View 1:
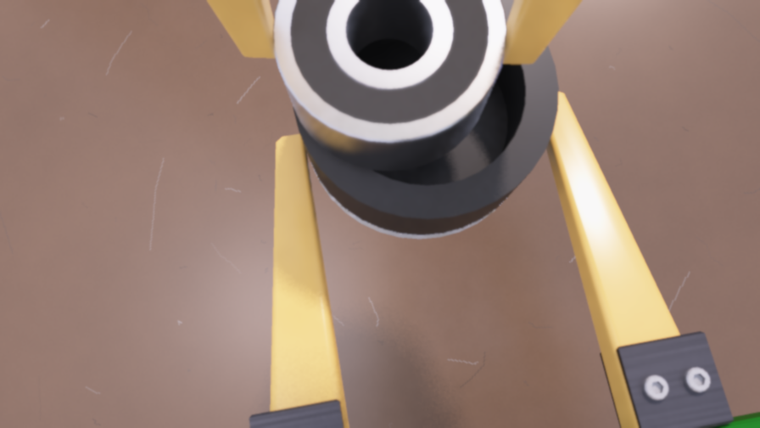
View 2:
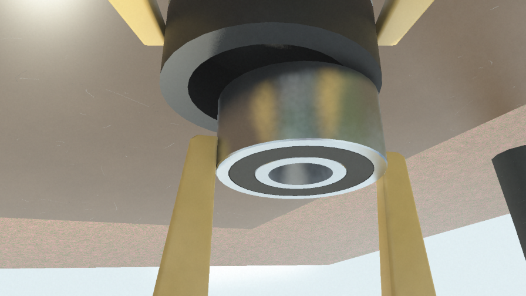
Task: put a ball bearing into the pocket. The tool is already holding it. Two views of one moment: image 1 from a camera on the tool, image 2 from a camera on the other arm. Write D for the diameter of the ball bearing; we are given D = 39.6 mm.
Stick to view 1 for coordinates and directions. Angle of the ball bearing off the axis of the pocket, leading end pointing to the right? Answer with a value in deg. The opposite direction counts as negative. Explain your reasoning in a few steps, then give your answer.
Leading end at (388, 73)
10 mm back along its center line: (389, 50)
If it were straight, that would be at (389, 50)
The difference has a component of 0.4 px to the left
At about 5.51 px/mm, that's 0.4 / 5.51 = 0.1 mm
Its back end leans asin(0.1 / 10) = 1° that way, so its leading end points to the right
So: +1
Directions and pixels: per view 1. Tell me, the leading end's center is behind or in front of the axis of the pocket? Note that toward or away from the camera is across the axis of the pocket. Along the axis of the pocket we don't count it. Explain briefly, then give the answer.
View 1: leading end at (388, 73), pocket at (425, 87)
View 2: leading end at (297, 106), pocket at (270, 94)
Let g be the gap along the axis, d the offset away from view 1's camera, and s the offset to the right in view 1
s ≈ -7.5 mm
In view 1 it looks 1.4 mm out along the axis: 0.39 g + 0.92 d + 0.07 s = 1.4
In view 2 it looks 3.2 mm out along the axis: 0.86 g + 0.49 d - 0.15 s = 3.2
Solving: g = 1.6 mm, d = 1.4 mm
So: Behind
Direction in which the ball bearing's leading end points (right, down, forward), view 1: [0.00, 0.20, 0.98]
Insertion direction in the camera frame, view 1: [-0.01, 0.20, 0.98]
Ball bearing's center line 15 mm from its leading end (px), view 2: (299, 162)
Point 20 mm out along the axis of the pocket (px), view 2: (270, 171)
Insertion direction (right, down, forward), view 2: [0.00, -0.91, 0.41]
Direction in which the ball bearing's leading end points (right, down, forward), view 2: [-0.01, -0.91, 0.40]
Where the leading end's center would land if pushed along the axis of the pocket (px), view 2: (297, 101)
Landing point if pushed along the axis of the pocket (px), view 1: (388, 77)
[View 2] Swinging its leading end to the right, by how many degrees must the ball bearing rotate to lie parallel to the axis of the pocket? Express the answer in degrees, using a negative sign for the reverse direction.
0
